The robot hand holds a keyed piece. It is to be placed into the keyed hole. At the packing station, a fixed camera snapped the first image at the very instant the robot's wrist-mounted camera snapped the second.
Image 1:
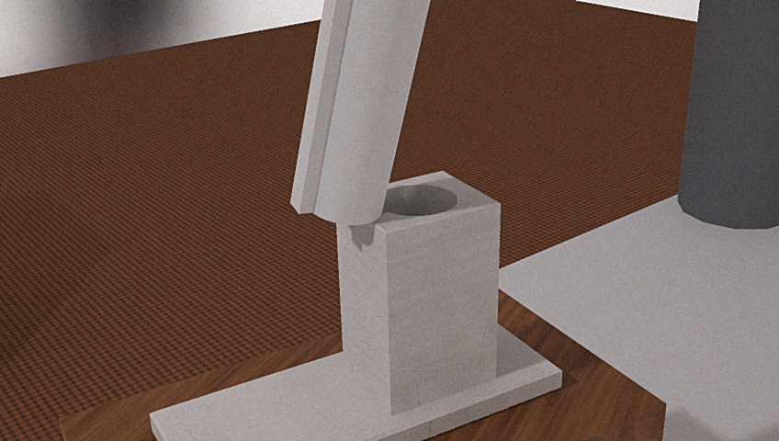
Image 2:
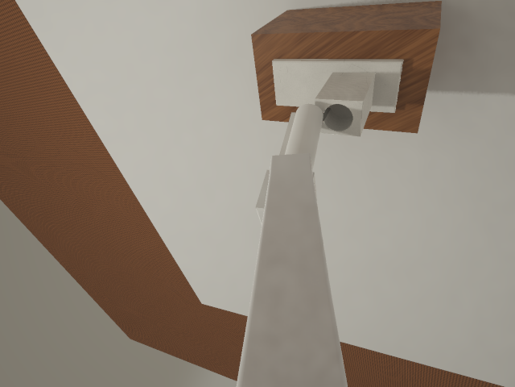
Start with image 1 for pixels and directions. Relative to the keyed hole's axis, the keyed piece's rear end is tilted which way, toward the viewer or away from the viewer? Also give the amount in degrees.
7° toward
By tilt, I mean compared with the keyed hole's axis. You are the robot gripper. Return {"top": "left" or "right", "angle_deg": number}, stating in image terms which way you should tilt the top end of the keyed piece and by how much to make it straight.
{"top": "left", "angle_deg": 13}
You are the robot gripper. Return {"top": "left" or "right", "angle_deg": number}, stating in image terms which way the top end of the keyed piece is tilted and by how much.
{"top": "right", "angle_deg": 13}
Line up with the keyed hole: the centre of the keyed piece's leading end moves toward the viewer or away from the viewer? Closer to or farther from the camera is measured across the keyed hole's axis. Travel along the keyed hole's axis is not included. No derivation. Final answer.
away
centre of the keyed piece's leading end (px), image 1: (342, 203)
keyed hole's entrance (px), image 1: (416, 198)
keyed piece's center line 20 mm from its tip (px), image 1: (358, 123)
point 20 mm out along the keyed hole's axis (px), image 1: (415, 116)
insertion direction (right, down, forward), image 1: [0.02, 0.91, 0.40]
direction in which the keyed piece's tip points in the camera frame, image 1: [-0.20, 0.84, 0.50]
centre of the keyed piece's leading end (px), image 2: (309, 115)
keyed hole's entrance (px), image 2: (337, 118)
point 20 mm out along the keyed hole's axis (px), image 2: (330, 133)
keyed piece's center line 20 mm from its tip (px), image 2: (304, 135)
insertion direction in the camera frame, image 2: [0.40, -0.62, 0.67]
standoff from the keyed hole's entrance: 2 mm
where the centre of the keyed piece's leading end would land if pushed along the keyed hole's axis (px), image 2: (310, 113)
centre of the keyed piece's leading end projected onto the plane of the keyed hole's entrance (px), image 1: (343, 212)
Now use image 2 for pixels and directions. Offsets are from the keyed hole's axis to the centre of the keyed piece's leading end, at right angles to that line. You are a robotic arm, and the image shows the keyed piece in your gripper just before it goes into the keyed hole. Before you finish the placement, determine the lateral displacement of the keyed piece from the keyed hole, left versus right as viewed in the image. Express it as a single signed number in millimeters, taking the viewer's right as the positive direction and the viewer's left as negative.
-17 mm
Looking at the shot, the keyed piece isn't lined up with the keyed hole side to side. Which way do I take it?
Right
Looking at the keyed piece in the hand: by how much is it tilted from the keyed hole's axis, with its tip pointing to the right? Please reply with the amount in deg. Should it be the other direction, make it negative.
-12
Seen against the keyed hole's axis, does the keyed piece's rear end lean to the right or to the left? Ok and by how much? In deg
12° right
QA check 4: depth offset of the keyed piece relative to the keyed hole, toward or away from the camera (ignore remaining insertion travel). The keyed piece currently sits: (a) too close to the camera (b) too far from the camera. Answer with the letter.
b
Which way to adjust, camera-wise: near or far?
Near.
